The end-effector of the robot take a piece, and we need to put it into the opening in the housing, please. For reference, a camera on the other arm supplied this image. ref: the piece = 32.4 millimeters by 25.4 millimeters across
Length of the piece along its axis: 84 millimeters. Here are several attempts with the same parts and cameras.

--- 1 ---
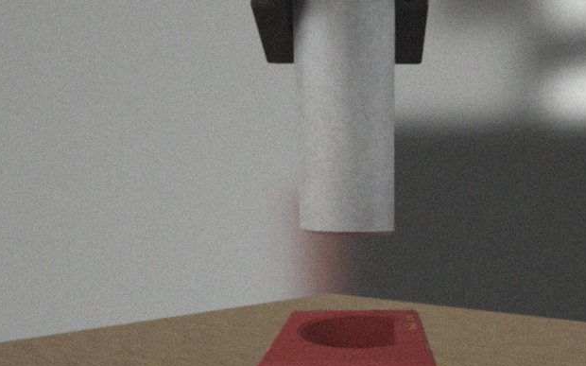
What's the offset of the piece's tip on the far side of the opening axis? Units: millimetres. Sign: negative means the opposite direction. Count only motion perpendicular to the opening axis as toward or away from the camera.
0.0
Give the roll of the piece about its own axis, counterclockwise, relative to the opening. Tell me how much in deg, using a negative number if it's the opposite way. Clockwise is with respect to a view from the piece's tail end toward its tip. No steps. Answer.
0
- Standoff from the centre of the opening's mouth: 28.3 mm

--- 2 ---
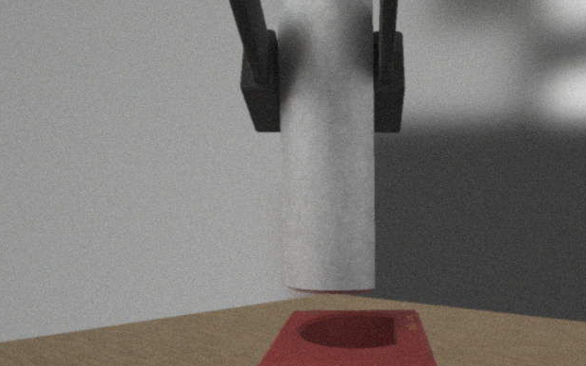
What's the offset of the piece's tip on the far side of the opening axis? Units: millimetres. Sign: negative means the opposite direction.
3.2
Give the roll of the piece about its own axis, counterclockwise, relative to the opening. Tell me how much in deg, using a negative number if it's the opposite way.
1
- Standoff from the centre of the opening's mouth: 11.9 mm

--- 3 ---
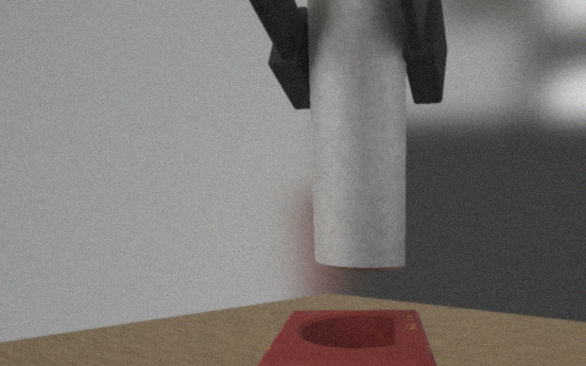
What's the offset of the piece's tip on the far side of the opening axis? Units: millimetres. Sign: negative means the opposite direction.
5.4
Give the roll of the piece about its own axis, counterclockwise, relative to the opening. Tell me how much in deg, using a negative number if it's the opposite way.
0
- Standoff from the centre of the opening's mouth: 18.4 mm

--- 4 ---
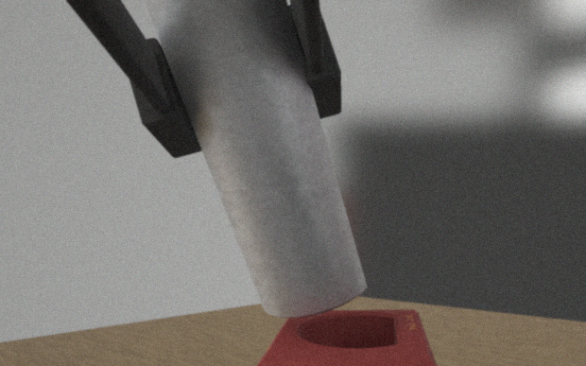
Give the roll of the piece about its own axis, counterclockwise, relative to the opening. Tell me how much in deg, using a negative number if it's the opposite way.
27
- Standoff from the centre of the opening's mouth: 11.2 mm
